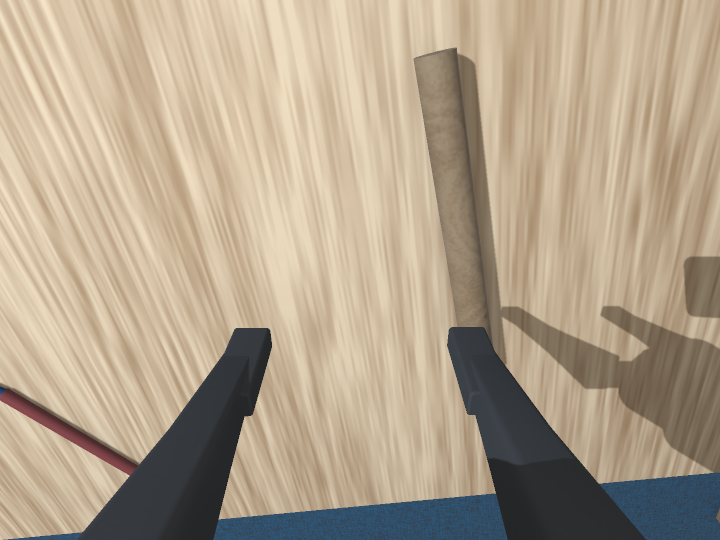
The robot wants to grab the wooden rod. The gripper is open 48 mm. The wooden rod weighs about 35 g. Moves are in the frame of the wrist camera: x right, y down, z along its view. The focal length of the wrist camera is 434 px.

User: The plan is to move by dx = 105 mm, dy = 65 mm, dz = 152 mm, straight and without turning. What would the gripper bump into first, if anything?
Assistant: Nothing
